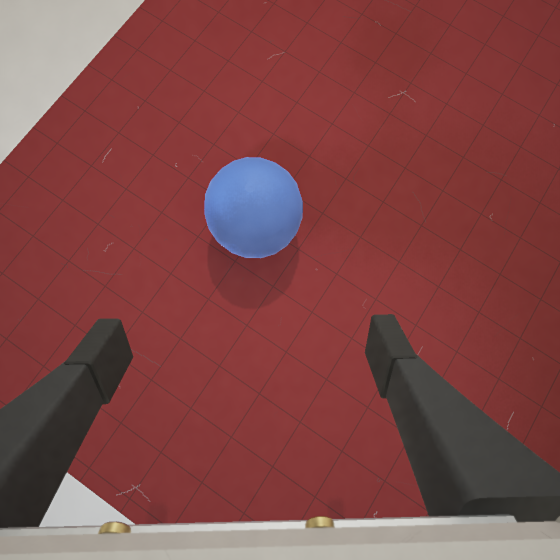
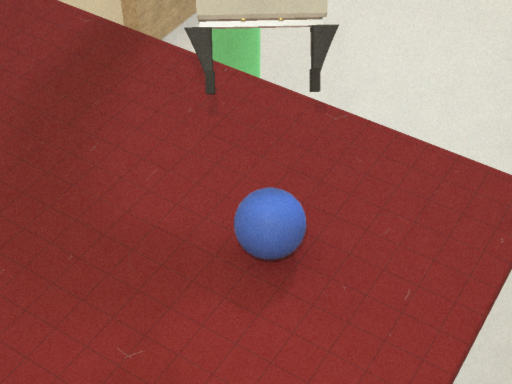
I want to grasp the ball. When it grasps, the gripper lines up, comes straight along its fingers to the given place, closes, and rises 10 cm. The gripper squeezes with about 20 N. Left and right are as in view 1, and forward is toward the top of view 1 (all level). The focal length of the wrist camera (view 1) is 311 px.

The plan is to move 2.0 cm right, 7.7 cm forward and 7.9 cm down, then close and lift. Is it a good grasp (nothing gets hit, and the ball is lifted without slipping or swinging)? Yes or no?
No

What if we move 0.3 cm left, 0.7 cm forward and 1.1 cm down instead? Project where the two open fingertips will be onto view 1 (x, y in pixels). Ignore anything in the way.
[134, 320] and [351, 317]

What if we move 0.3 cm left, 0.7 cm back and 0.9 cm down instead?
[128, 356] and [353, 352]

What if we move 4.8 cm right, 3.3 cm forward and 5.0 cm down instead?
[263, 274] and [424, 272]
